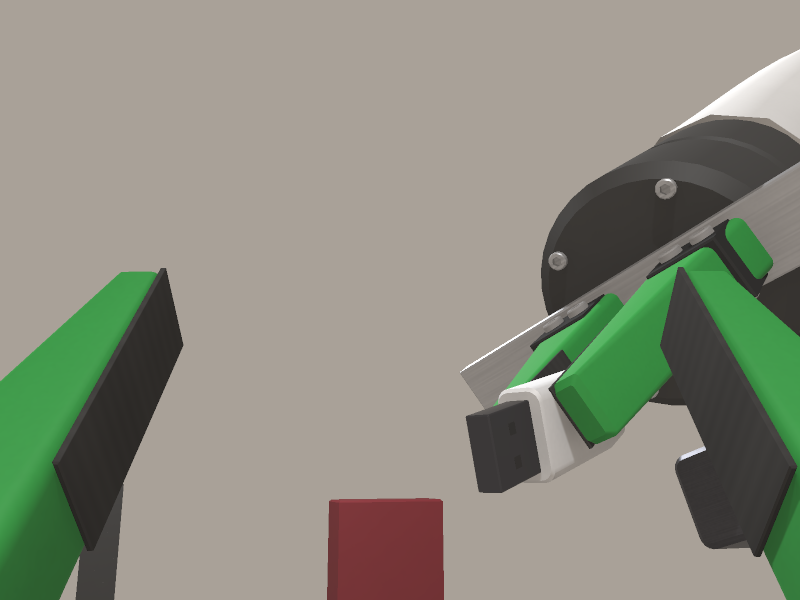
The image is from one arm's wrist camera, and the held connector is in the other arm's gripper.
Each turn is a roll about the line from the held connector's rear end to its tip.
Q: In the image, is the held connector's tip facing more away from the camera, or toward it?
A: toward
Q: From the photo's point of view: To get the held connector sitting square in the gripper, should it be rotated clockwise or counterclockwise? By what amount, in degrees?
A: counterclockwise, 20.0 degrees
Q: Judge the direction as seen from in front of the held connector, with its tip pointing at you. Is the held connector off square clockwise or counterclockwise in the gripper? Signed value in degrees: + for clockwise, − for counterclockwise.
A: 20.0
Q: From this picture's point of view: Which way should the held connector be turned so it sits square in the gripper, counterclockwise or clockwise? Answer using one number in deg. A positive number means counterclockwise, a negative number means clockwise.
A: 20.0
